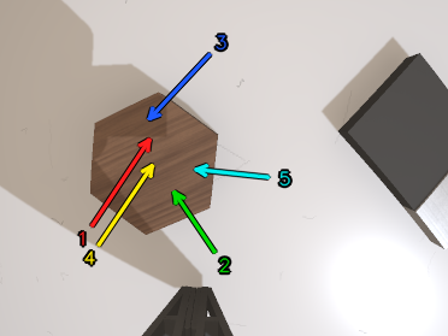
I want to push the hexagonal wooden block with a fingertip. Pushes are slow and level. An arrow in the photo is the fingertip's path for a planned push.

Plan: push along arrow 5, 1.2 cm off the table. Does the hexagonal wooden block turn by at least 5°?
No
